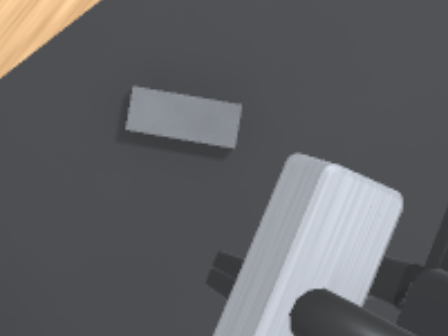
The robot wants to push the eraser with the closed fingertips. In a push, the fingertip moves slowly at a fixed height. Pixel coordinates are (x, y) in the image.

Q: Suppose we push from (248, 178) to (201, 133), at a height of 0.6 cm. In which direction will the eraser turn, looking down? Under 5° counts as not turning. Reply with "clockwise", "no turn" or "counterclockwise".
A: counterclockwise
